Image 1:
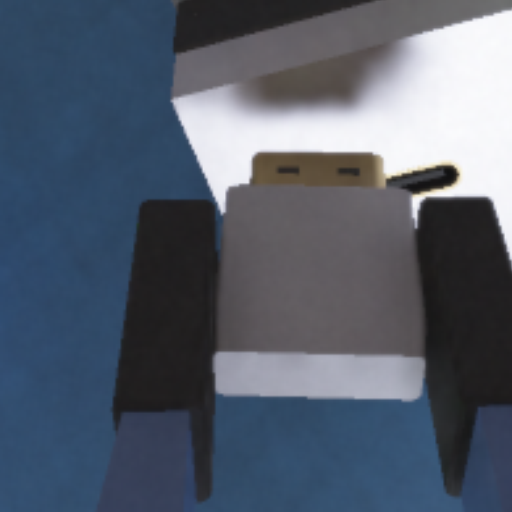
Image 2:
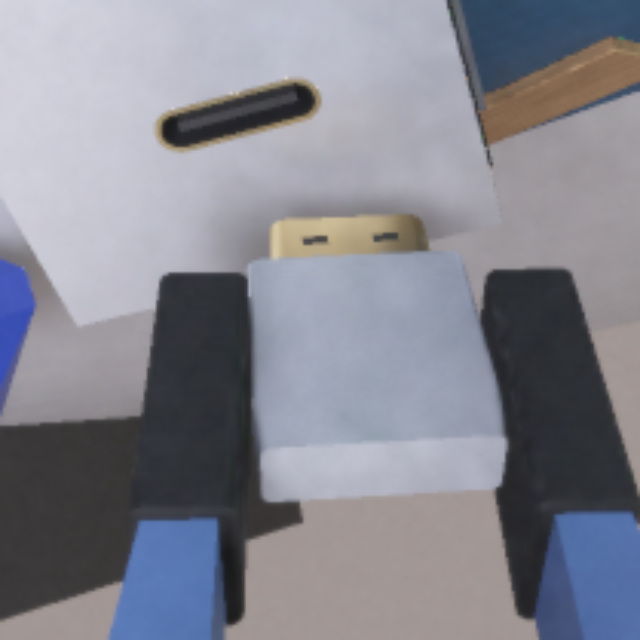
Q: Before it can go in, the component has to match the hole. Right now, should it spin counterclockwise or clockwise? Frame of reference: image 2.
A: counterclockwise
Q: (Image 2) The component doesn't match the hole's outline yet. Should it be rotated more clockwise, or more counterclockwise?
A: It should be rotated more counterclockwise.
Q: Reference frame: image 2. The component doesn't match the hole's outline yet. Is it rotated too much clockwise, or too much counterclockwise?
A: It's rotated too much clockwise.
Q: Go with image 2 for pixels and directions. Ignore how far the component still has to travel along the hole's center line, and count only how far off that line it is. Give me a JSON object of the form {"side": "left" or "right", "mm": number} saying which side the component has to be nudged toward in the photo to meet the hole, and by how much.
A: {"side": "left", "mm": 13.2}
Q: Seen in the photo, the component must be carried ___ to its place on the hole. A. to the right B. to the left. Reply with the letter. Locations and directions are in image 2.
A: B
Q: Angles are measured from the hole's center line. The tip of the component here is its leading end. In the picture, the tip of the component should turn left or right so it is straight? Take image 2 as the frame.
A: right
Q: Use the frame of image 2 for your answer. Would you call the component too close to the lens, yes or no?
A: No
